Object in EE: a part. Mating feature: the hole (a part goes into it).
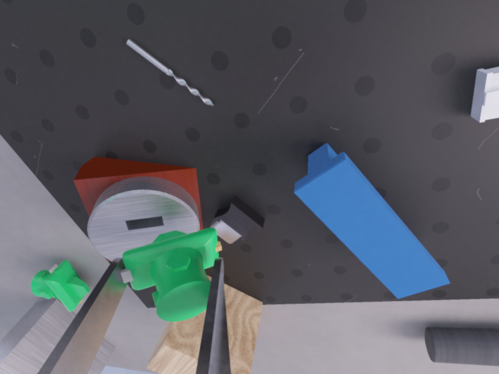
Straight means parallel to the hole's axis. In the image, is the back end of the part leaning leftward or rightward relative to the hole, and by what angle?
Rightward, 10.6°

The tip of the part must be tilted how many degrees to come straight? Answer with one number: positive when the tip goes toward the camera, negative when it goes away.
+7.2°

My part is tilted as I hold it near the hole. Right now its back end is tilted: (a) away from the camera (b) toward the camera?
b

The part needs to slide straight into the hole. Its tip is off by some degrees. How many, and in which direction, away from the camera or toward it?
7.2 degrees, away from the camera.

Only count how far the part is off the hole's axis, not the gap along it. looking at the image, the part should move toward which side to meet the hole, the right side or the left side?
the left side
